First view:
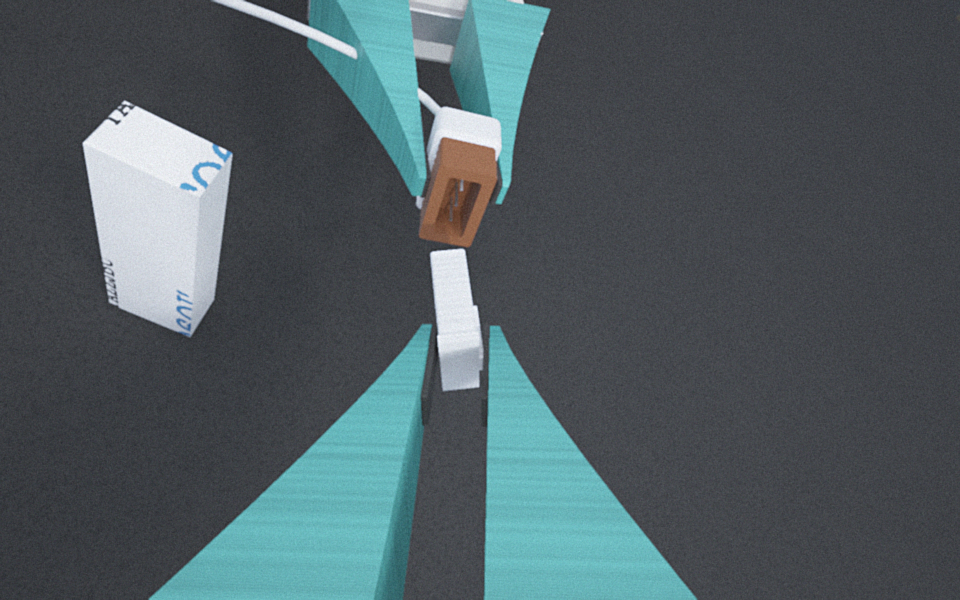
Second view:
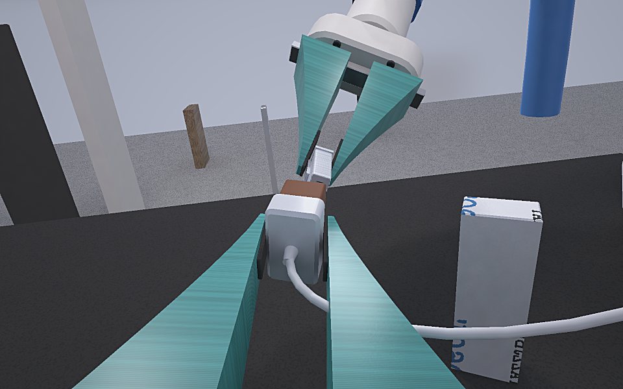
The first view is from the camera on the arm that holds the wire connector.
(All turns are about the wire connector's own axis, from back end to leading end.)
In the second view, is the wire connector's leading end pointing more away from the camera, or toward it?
Toward
